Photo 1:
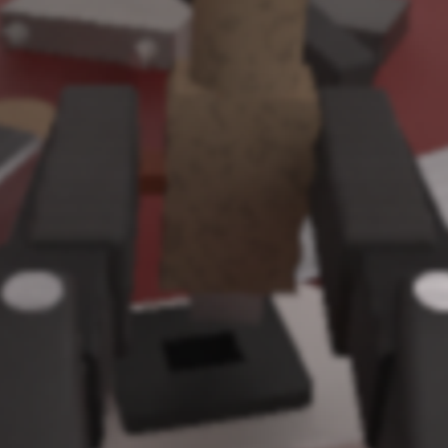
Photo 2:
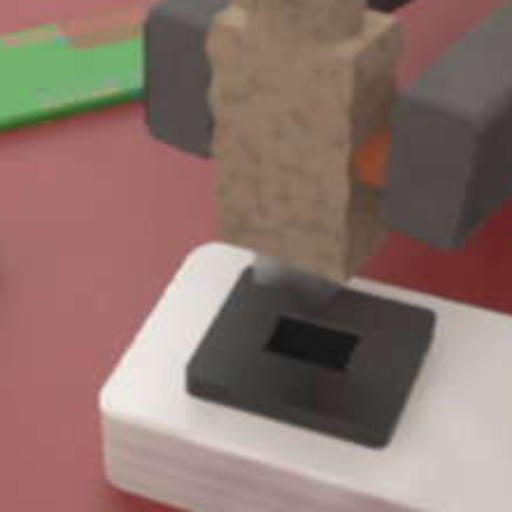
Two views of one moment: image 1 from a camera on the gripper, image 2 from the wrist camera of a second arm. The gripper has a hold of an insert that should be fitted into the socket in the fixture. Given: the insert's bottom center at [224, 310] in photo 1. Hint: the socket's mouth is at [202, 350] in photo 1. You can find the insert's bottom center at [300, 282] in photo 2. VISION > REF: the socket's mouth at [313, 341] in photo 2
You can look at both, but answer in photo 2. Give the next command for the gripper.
Swing the insert's back end 3° to the right and 2° nearer to the camera, pivoting on its bottom. Turn it 12° anticlockwise, as seen from its back end. Shift the insert 1.9 mm to the right and 1.9 mm nearer to the camera. Then guide it straight in.
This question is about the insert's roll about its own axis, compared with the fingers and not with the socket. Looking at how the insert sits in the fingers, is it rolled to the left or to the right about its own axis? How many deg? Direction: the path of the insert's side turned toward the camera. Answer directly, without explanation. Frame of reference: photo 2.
0°
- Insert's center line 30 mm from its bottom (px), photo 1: [243, 76]
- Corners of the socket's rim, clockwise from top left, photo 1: [160, 340], [232, 330], [244, 361], [170, 371]
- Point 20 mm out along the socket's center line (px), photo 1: [202, 210]
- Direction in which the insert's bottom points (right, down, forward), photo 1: [-0.04, 0.87, 0.49]
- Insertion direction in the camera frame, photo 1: [0.02, 0.88, 0.48]
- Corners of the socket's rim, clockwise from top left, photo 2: [283, 313], [362, 334], [344, 371], [264, 349]
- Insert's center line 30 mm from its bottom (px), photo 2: [304, 16]
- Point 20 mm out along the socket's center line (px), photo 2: [326, 191]
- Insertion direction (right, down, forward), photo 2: [0.01, 0.68, 0.74]
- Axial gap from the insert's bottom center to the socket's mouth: 6.7 mm
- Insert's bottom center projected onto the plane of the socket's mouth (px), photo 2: [296, 328]
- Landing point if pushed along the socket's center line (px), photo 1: [223, 354]
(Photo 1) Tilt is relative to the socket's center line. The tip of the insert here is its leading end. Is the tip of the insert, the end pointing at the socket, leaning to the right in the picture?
No
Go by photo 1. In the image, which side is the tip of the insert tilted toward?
Left
